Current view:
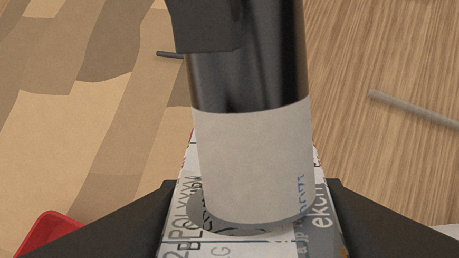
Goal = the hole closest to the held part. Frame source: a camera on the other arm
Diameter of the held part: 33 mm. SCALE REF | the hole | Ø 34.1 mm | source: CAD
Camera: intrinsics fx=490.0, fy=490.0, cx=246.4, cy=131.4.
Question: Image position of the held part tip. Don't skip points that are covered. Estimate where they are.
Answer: x=260, y=202
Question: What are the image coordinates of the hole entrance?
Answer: x=241, y=204
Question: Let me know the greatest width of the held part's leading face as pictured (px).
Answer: 111 px
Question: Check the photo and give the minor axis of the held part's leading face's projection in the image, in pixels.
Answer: 50 px
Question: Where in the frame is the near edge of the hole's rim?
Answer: x=240, y=236
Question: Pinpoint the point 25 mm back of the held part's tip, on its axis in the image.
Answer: x=252, y=122
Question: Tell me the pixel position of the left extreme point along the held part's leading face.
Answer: x=206, y=207
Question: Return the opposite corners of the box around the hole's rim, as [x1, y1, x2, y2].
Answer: [185, 178, 297, 236]
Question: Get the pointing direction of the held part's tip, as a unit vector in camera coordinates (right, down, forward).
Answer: [0.10, 0.94, 0.31]
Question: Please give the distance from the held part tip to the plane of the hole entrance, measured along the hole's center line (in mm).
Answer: 1.8 mm
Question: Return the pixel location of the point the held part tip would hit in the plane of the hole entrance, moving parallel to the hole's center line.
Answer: x=260, y=207
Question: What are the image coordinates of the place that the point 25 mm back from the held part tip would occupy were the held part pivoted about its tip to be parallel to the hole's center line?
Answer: x=260, y=124
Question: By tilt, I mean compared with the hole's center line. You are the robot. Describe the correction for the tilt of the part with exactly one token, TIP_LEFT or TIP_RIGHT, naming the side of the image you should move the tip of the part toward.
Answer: TIP_LEFT
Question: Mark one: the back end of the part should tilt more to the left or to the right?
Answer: right
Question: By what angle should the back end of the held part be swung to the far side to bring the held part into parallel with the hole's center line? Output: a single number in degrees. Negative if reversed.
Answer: -4
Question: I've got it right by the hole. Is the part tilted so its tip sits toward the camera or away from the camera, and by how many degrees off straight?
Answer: Tip toward the camera, 4°
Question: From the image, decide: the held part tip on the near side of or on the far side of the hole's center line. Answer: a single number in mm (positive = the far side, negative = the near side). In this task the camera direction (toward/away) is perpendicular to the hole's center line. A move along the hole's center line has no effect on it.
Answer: -1.8
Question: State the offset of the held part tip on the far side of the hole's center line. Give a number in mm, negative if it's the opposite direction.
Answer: -1.8
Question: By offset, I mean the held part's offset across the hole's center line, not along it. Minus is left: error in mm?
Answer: 5.8 mm
